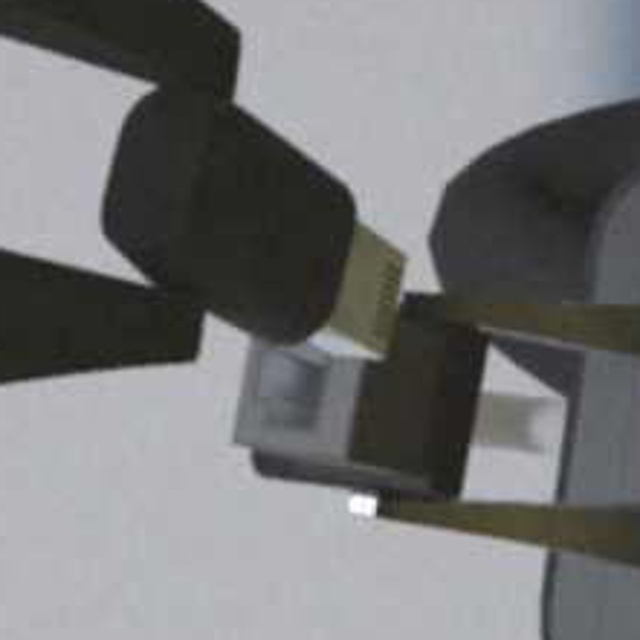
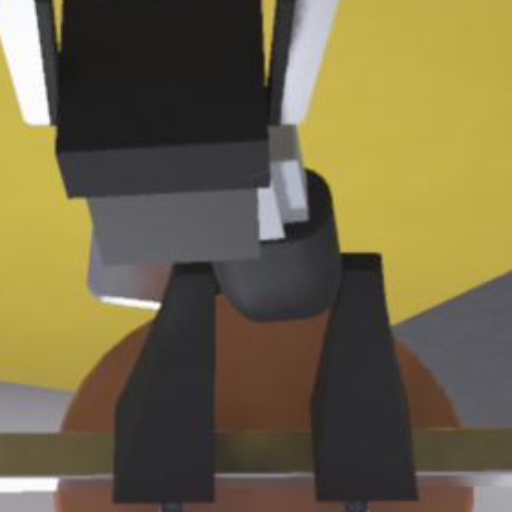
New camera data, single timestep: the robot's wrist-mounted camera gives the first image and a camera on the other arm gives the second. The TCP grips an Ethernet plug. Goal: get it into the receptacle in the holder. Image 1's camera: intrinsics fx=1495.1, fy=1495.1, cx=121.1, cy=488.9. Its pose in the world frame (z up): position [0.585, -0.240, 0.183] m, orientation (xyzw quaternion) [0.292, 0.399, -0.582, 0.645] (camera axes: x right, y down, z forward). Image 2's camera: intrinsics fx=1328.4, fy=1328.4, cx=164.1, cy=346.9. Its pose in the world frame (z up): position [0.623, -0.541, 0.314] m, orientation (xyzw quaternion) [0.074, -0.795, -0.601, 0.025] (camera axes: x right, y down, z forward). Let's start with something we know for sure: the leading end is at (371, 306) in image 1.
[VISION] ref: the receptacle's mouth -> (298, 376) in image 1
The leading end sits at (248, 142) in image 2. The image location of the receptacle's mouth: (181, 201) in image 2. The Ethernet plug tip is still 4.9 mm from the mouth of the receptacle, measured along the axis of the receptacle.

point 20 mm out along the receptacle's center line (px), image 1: (190, 343)
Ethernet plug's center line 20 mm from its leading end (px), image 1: (275, 245)
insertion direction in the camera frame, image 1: [0.66, 0.12, 0.74]
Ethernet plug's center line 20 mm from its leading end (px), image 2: (268, 222)
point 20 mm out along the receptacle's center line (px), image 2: (194, 288)
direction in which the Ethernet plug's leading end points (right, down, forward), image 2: [-0.19, -0.41, -0.89]
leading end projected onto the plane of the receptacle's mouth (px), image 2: (246, 117)
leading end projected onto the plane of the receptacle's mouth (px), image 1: (394, 315)

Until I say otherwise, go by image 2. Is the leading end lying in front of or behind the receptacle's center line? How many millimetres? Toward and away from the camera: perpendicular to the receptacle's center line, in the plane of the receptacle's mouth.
10.9 mm behind

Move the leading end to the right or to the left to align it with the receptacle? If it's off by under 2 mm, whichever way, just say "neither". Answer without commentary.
left

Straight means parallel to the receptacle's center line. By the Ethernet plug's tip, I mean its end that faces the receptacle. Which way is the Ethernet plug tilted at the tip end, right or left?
Left

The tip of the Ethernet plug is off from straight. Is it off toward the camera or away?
toward

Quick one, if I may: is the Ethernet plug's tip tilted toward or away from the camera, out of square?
Toward

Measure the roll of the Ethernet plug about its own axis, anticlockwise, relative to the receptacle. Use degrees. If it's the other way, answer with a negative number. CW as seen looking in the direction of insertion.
0
